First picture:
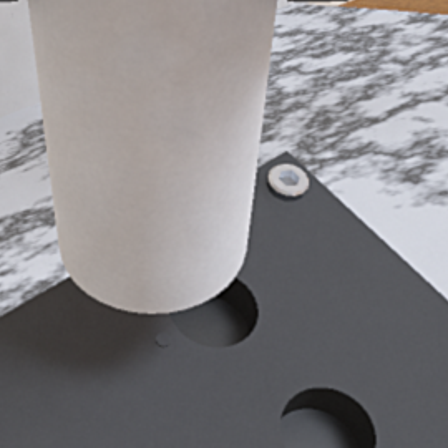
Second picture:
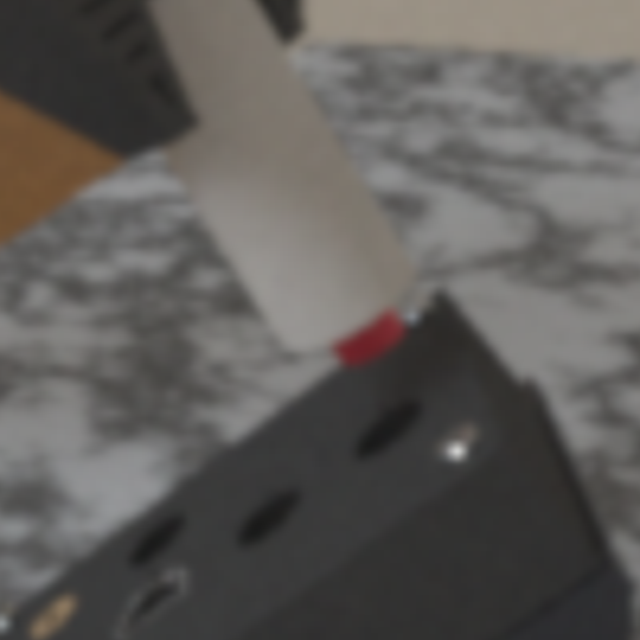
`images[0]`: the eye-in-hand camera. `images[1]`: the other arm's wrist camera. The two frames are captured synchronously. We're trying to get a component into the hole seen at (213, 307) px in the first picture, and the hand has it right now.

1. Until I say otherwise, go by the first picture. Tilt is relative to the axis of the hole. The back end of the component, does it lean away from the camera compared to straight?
Yes
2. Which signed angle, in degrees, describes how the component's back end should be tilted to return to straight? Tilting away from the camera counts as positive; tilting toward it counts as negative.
-3°
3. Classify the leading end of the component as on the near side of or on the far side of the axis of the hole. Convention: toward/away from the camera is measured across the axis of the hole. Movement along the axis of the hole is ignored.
Near side
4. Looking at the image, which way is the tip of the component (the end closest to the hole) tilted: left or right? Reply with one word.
right
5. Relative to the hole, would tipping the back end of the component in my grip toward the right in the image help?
Yes
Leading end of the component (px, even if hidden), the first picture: (152, 272)
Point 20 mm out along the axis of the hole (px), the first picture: (241, 219)
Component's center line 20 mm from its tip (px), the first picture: (152, 158)
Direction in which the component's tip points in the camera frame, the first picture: [0.00, 0.64, 0.77]
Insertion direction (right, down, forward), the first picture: [-0.11, 0.57, 0.82]
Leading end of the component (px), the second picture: (372, 345)
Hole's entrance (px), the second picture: (387, 429)
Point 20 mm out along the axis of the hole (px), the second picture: (304, 330)
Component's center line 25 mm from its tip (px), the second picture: (287, 206)
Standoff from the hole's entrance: 9.2 mm
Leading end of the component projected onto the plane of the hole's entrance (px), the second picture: (409, 390)
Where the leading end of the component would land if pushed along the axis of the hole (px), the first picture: (145, 310)
